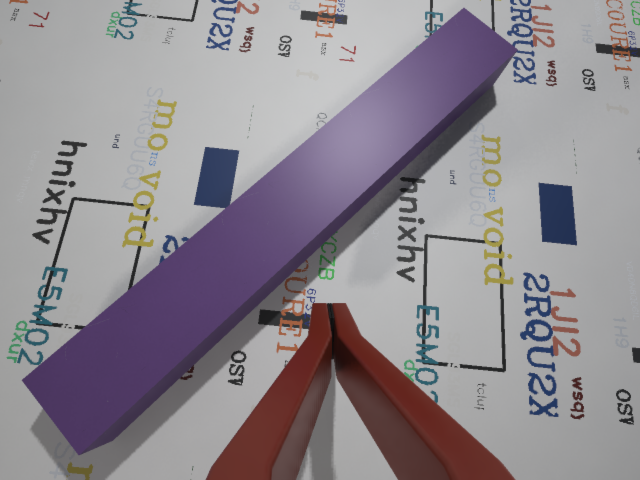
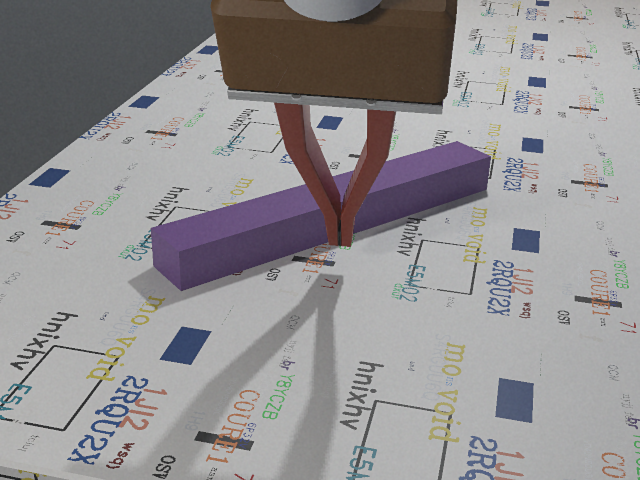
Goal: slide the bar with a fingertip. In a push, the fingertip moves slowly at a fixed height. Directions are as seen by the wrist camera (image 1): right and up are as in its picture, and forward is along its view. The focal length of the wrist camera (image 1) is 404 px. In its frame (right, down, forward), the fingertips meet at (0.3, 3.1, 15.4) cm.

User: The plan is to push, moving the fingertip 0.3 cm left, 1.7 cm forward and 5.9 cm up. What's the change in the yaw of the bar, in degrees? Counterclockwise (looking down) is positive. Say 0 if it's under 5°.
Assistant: 0

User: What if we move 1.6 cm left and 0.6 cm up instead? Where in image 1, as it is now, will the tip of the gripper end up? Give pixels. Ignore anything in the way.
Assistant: (288, 307)
